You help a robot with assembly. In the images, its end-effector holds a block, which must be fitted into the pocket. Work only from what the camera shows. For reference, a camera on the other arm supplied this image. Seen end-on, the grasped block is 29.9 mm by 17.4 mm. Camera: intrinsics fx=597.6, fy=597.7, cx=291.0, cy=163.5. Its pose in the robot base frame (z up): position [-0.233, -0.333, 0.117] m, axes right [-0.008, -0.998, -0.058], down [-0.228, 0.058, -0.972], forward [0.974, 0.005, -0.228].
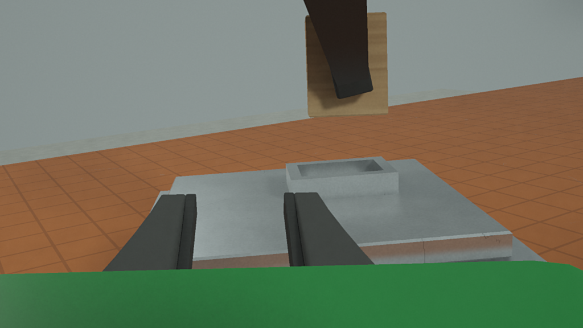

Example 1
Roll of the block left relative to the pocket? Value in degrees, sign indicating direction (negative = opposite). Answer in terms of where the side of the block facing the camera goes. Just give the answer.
+5

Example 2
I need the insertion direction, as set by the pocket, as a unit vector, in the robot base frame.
[0.00, 0.00, -1.00]

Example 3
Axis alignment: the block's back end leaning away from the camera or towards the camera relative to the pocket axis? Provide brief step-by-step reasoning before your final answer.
If it were straight, the block would be seen about 81° from end-on
It's seen about 87° from end-on
Its back end leans 87 - 81 = 6° away from the camera, so its leading end points towards the camera
So: Away

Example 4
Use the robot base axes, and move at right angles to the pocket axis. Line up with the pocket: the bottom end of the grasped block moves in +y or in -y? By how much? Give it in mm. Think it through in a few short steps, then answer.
Move right ≈ -3.8 mm, along [-0.08, -1.00, 0.00]
Move away from the camera ≈ 1.5 mm, along [1.00, -0.08, 0.00]
y: -3.8 × -1.0 + 1.5 × -0.08 = 3.7 mm
So: +y, 3.7 mm

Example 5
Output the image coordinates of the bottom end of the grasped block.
(346, 115)

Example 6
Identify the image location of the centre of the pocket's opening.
(339, 167)

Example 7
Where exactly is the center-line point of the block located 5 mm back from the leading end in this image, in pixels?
(346, 102)

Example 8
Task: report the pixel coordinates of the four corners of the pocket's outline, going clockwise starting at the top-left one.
(297, 165), (373, 159), (384, 170), (301, 176)

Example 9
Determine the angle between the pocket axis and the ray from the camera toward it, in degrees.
76°

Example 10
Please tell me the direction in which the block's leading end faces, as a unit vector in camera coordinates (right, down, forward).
[0.04, 0.99, 0.13]

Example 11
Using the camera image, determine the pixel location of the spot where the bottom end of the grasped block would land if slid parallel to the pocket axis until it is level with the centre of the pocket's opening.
(348, 168)

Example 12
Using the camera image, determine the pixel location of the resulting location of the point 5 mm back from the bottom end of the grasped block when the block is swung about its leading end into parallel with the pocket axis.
(346, 102)
